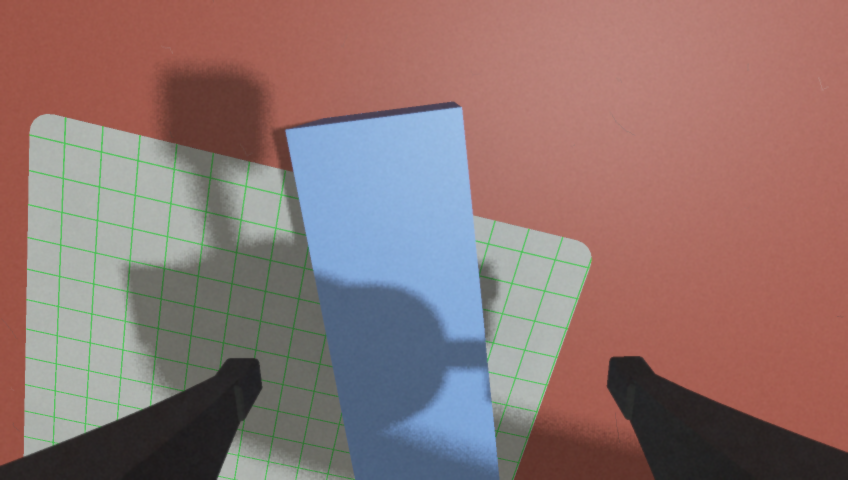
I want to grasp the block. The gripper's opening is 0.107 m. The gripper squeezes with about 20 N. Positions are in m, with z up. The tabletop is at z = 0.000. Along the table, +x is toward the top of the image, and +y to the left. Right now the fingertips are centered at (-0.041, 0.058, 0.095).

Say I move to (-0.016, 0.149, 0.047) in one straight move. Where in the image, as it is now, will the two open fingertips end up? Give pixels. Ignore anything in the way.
(61, 249) and (335, 246)

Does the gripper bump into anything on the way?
Yes

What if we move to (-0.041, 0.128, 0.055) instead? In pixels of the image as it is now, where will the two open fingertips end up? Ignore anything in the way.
(114, 317) and (390, 315)

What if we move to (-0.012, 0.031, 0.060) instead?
(358, 251) and (657, 248)

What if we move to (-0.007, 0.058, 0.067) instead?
(278, 243) and (590, 240)
